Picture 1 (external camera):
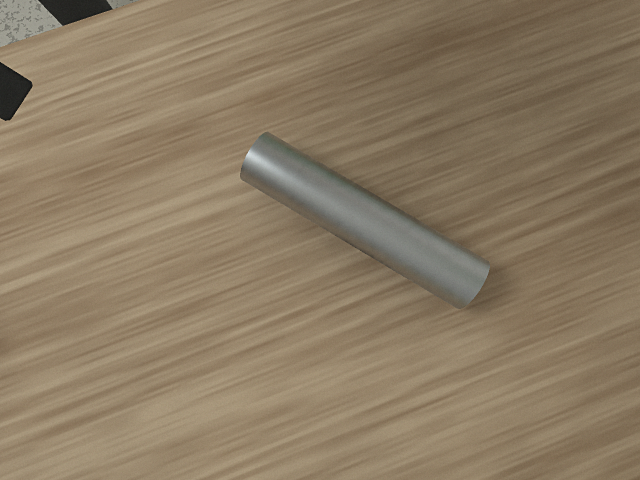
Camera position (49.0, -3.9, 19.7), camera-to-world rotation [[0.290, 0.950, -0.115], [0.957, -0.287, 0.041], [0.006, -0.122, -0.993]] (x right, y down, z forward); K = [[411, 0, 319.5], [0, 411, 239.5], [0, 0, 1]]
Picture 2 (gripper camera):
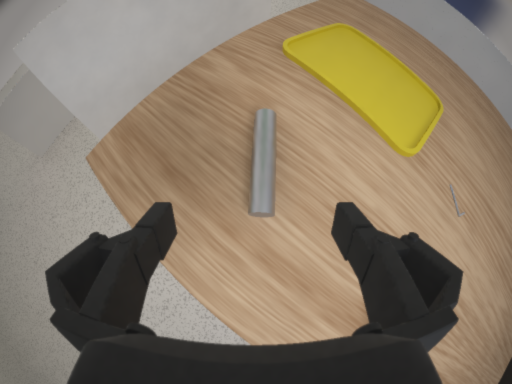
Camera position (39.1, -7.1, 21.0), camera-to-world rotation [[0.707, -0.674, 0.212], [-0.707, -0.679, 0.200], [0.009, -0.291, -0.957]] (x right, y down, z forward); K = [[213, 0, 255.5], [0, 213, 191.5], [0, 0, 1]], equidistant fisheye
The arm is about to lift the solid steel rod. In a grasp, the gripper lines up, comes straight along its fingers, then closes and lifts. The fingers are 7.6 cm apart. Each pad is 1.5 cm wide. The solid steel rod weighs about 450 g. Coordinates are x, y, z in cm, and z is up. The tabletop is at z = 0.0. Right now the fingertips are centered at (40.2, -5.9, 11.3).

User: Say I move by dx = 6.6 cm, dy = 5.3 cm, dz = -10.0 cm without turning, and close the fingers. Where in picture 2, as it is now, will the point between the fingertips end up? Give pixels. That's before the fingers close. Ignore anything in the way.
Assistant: (263, 154)

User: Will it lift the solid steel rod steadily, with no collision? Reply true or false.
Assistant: true
